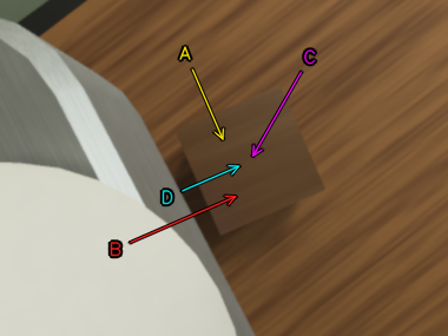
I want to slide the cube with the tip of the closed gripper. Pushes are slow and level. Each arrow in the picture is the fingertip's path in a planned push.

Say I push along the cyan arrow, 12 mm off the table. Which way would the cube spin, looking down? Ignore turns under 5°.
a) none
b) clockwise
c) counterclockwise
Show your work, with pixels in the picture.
The push goes from [182, 190] to [238, 166].
In the picture, it goes mostly right.
The center of mass is at [250, 161].
The push's line passes through the center of mass.
Pushing right, through the center of mass, slides it with almost no turn.
Answer: a
